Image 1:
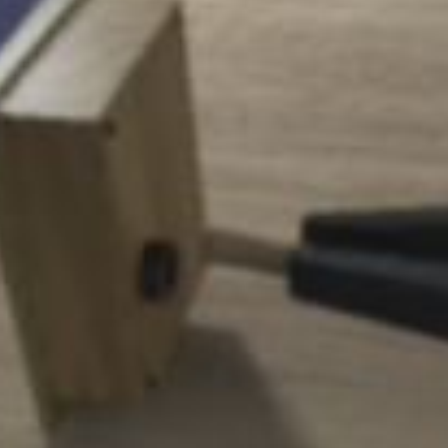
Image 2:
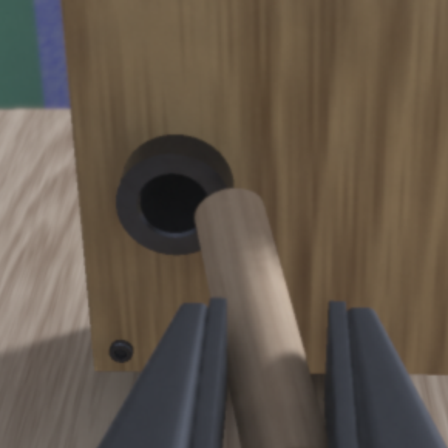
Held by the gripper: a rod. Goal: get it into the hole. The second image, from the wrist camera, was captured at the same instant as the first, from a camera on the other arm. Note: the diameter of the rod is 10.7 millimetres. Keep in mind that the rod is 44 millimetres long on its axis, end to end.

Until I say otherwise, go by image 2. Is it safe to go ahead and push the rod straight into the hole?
Not yet. Swing the rod's rear end 15 degrees left and 14 degrees towards the camera, pivoting on its tip. Shift the rod 0.009 m left and 0.006 m away from the camera. Then slide it straight in.

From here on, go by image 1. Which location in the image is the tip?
[205, 244]

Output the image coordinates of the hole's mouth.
[170, 272]

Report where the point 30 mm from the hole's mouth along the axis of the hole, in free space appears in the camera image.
[272, 282]

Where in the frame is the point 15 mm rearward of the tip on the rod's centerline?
[256, 254]

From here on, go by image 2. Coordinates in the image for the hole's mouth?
[173, 205]

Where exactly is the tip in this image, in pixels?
[229, 210]

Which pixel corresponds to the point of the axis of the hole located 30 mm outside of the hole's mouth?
[150, 319]

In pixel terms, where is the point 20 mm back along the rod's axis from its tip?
[254, 315]

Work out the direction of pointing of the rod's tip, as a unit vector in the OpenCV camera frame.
[-0.19, -0.63, 0.76]

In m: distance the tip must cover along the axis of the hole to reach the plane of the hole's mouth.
0.008 m

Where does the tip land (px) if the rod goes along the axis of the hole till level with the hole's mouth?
[231, 183]

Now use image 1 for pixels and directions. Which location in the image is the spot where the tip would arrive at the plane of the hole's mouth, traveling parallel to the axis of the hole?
[178, 241]
